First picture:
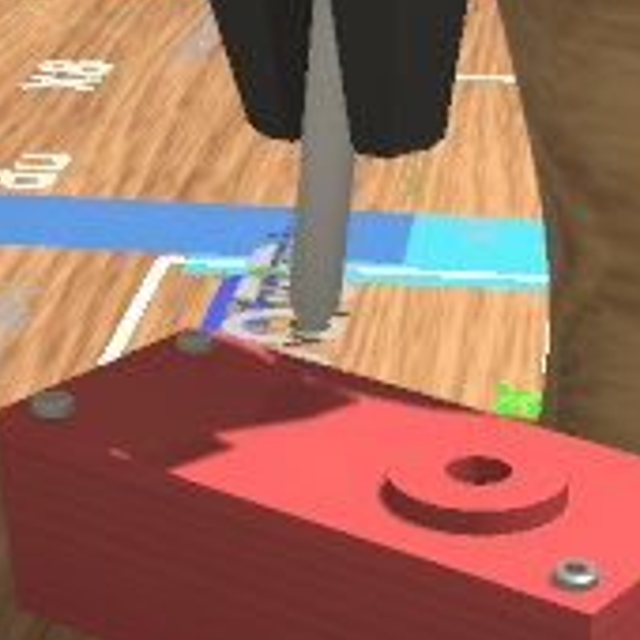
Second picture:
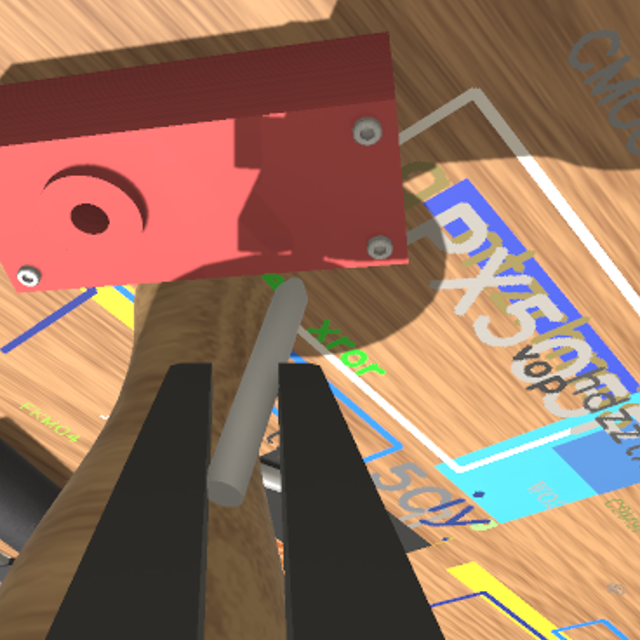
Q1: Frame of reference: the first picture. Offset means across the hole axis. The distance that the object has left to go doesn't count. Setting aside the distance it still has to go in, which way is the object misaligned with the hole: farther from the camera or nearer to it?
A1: Farther
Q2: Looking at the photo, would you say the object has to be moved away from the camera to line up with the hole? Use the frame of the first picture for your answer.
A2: No
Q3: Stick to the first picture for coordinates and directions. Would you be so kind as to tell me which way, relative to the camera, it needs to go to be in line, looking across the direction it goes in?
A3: Toward the camera
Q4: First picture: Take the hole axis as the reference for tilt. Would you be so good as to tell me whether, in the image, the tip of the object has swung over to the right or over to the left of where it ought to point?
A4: It has swung 7° over to the left.
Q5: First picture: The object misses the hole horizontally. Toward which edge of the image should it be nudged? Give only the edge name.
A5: right
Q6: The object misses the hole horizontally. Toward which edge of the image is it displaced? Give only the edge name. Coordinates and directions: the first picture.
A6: left
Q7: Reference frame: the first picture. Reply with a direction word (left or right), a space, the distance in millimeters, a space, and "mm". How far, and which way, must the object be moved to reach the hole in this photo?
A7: right 21 mm
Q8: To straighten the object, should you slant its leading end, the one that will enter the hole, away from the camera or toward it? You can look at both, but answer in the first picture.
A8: toward
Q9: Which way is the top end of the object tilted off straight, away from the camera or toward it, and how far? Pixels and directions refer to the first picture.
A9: Toward the camera, 8 degrees
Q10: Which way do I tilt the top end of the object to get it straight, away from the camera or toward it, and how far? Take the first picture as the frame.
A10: Away from the camera, 8 degrees
